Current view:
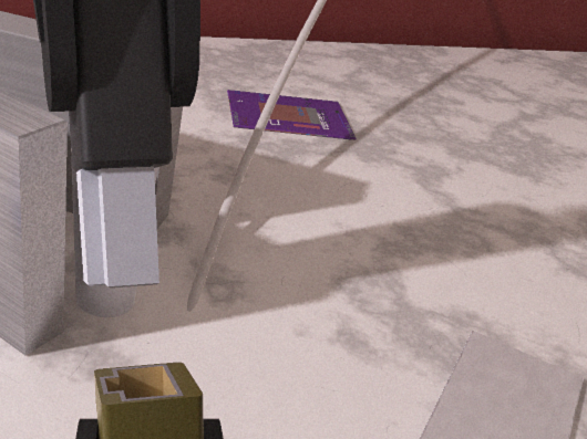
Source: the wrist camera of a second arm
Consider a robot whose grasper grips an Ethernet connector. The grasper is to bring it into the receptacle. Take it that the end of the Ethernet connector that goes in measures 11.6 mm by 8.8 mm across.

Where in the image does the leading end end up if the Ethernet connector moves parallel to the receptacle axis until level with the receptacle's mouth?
(131, 391)
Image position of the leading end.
(126, 281)
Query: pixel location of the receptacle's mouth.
(145, 381)
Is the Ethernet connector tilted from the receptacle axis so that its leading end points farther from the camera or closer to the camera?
closer
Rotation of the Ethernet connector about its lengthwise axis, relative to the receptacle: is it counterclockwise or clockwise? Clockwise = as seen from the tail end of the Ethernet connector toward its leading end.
counterclockwise
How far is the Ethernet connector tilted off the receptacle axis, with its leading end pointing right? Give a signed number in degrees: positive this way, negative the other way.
0
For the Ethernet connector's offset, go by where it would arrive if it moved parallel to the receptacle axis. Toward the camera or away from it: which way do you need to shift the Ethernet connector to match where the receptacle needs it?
Away
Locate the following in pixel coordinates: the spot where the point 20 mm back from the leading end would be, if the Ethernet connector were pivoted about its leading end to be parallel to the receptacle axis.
(118, 127)
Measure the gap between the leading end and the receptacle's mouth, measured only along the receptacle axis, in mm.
16
